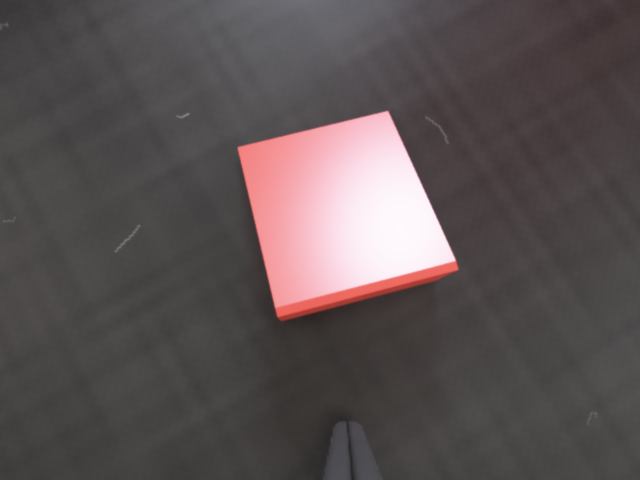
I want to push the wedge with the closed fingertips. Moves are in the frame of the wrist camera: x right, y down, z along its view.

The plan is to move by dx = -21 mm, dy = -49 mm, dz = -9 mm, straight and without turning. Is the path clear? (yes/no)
no
